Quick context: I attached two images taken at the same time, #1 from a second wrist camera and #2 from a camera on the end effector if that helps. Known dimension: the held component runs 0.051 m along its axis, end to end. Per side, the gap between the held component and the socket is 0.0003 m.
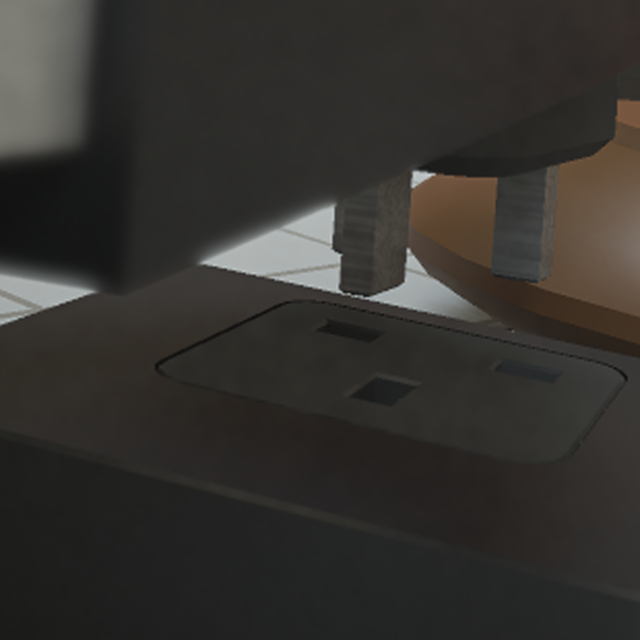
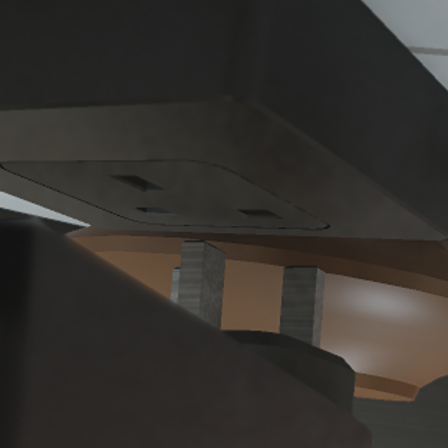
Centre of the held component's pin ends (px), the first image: (403, 278)
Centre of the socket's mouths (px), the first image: (407, 370)
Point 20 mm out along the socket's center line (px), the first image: (435, 189)
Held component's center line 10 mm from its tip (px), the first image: (409, 193)
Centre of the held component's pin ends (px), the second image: (224, 255)
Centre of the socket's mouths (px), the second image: (169, 197)
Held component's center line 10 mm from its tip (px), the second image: (220, 313)
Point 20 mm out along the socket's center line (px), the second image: (152, 317)
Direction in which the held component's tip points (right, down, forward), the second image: [0.07, -1.00, 0.02]
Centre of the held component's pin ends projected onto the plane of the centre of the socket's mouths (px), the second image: (230, 214)
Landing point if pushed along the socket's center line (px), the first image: (394, 339)

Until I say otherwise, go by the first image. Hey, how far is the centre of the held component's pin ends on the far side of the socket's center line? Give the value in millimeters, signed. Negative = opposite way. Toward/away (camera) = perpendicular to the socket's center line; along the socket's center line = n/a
11.3

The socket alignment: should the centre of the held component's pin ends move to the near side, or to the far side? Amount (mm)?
Near side, 11.3 mm

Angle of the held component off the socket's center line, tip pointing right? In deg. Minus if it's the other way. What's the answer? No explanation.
5

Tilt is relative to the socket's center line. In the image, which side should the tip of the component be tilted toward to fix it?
Left

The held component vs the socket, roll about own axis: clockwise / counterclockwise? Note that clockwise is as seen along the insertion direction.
Clockwise

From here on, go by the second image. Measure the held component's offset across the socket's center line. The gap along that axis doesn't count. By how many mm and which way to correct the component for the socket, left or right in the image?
10.4 mm left

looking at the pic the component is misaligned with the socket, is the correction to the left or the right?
to the left

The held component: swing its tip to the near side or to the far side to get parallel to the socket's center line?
Near side
